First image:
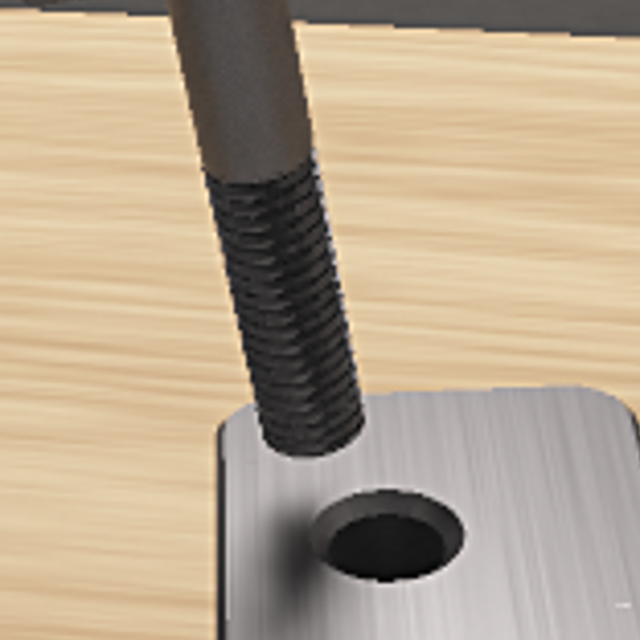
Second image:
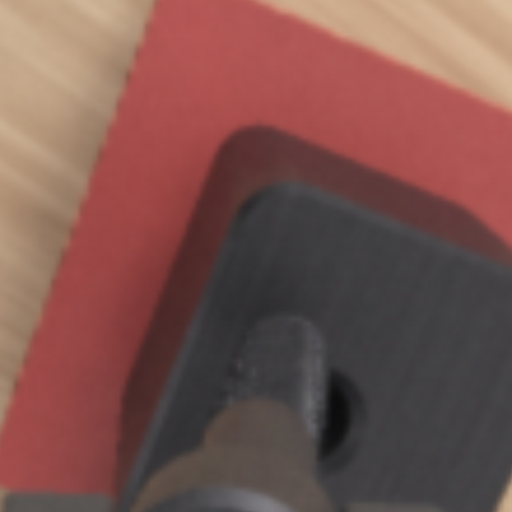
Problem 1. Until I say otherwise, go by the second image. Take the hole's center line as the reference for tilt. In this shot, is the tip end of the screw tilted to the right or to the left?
It's tilted to the right.
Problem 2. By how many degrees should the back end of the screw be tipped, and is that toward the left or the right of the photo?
8°, toward the right.
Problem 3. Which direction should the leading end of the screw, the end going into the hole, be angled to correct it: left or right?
left
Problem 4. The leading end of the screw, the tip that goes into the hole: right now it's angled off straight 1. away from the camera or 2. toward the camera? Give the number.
1
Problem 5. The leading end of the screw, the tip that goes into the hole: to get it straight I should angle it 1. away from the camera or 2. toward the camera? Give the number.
2
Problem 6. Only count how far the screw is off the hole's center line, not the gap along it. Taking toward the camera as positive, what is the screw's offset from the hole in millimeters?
12.0 mm
